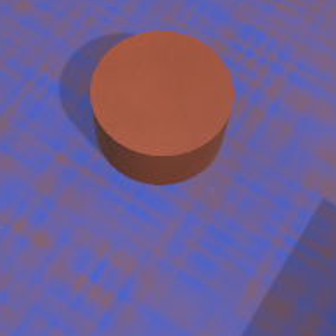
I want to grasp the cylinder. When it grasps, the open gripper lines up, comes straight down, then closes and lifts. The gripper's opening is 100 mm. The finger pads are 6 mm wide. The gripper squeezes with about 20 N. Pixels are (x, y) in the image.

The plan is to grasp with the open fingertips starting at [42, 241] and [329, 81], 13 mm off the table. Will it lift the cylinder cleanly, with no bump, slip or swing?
No
